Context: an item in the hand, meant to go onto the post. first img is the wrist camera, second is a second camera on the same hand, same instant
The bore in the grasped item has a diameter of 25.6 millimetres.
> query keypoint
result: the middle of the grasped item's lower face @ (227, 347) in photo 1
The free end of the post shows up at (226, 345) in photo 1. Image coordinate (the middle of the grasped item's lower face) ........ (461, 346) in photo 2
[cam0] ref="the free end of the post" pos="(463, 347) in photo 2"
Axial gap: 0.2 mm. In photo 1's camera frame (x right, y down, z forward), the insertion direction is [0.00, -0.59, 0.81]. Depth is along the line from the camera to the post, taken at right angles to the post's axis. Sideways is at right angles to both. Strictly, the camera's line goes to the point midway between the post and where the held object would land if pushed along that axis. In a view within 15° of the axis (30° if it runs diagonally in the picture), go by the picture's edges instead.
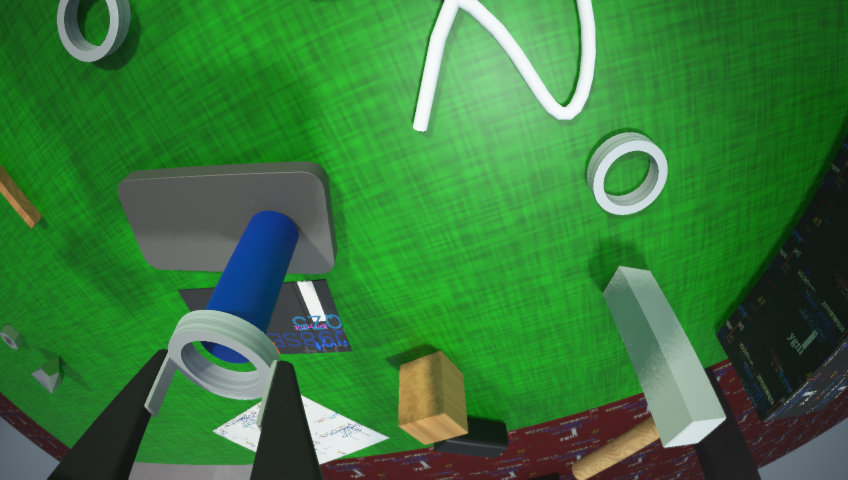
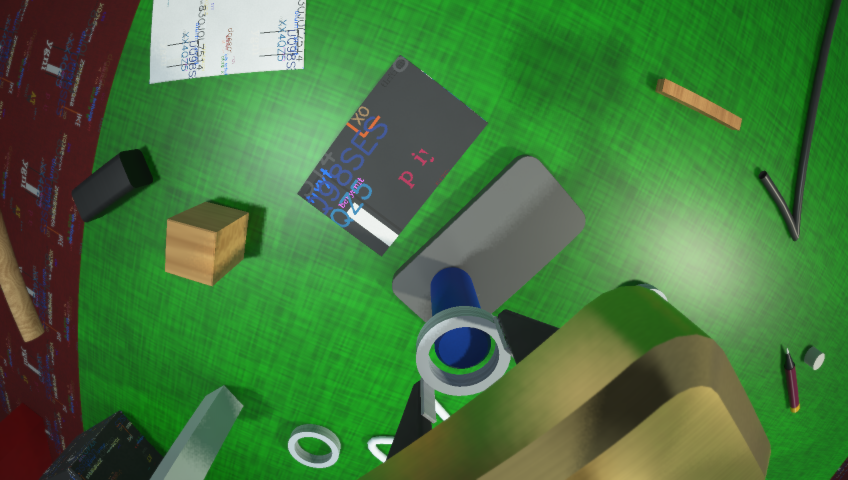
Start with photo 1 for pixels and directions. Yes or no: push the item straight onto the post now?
Yes. It's lined up and straight, so guide it straight on.
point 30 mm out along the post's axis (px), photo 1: (197, 429)
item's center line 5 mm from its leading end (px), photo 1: (222, 360)
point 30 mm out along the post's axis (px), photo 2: (472, 395)
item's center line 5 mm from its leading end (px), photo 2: (463, 353)
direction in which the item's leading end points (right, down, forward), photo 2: [0.00, -0.26, 0.96]
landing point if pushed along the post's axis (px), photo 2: (461, 346)
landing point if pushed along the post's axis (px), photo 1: (227, 347)
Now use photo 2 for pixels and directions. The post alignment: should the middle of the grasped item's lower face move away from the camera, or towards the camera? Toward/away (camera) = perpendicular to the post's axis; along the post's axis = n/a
away
